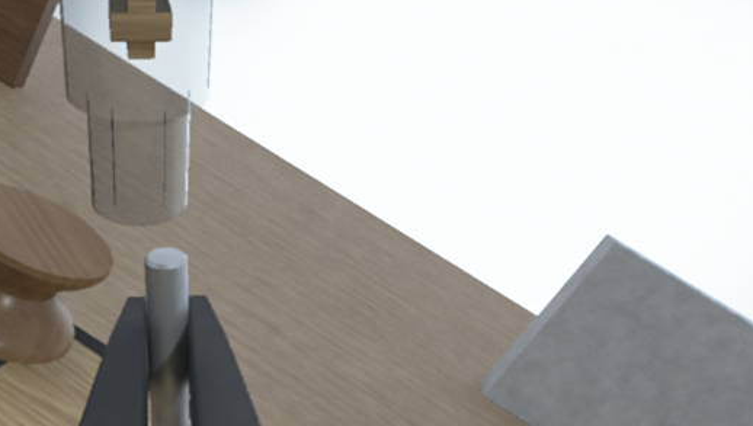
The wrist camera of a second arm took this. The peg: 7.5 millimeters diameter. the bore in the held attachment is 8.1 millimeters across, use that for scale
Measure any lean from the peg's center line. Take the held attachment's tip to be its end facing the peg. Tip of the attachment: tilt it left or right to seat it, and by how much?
Right by 1.8°

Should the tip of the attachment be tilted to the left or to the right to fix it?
The tip should be tilted to the right.

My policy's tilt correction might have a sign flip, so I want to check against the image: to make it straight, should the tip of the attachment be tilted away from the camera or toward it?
The tip should be tilted toward the camera.

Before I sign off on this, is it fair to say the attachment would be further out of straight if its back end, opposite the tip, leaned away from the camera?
No

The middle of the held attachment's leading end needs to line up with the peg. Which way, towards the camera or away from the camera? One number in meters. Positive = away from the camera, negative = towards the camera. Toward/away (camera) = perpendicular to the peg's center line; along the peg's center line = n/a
+0.0021

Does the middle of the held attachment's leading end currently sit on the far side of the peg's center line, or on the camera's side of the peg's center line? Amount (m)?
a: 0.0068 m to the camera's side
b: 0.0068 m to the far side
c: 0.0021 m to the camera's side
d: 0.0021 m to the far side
c

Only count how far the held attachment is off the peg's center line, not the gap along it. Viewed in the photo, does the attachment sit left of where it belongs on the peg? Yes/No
Yes
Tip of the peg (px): (165, 255)
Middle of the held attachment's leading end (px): (139, 203)
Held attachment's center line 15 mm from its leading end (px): (138, 113)
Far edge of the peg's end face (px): (165, 247)
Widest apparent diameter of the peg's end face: 37 px
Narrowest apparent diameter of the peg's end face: 17 px
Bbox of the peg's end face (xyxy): [147, 247, 184, 264]
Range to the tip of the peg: 13.4 cm
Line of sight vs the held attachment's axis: 61.3°
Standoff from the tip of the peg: 0.0107 m
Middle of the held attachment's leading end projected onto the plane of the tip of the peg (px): (142, 262)
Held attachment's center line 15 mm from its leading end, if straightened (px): (135, 110)
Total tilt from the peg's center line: 5.9°
